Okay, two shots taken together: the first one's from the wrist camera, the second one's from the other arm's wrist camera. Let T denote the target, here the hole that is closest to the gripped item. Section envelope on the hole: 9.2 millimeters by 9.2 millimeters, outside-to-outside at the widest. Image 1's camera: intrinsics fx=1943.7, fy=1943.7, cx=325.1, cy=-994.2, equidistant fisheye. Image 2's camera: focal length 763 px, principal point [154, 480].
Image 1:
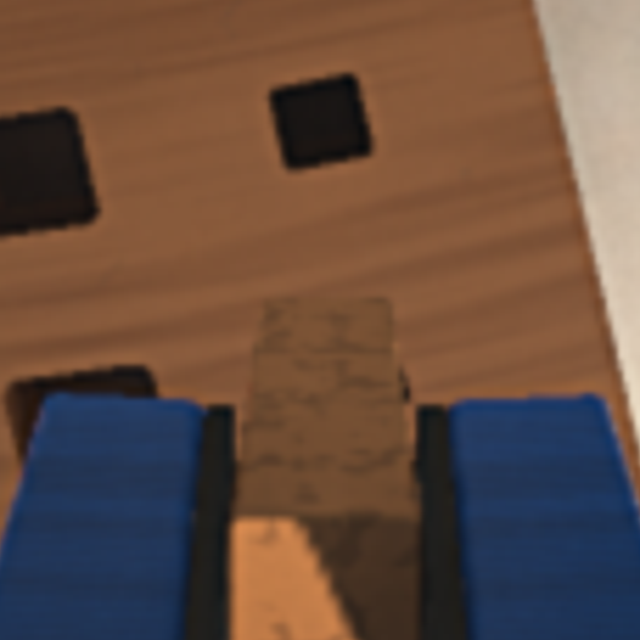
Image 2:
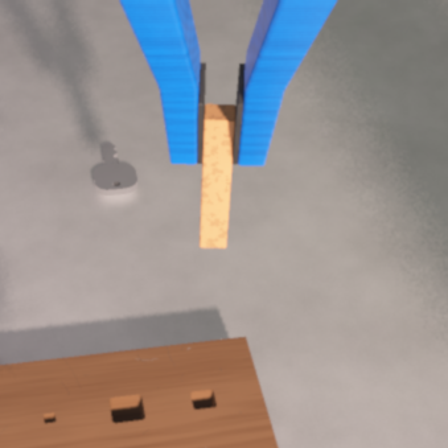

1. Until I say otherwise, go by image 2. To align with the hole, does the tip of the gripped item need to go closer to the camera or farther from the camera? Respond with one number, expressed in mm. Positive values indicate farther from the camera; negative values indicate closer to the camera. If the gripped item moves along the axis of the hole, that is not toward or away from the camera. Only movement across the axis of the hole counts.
2
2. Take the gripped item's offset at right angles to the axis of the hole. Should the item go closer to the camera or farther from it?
Farther
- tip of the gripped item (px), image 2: [213, 239]
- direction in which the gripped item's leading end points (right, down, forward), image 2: [0.02, 0.58, 0.82]
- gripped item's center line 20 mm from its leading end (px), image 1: [325, 456]
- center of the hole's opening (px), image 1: [320, 122]
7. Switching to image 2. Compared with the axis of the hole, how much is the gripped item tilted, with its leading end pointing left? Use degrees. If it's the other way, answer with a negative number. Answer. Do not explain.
-0.2
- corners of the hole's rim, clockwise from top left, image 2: [189, 392], [213, 389], [217, 407], [193, 410]
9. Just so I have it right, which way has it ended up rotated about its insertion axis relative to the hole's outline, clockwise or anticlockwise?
Clockwise
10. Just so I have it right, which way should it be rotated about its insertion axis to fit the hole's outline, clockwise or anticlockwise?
Anticlockwise
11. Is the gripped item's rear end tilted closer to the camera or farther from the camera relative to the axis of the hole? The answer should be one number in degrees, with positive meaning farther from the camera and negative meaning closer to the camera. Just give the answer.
0.8
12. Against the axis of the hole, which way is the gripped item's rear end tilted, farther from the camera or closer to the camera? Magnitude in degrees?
0.8° farther
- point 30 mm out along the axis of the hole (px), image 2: [206, 344]
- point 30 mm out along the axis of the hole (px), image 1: [321, 181]
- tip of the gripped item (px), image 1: [325, 356]
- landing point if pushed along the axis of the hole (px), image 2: [204, 403]
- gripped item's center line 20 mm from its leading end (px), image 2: [216, 180]
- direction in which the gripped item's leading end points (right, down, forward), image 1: [0.00, 0.40, 0.92]
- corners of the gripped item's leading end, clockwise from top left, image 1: [259, 297], [392, 297], [392, 414], [259, 414]
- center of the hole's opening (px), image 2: [203, 399]
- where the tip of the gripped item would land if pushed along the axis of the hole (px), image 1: [323, 141]
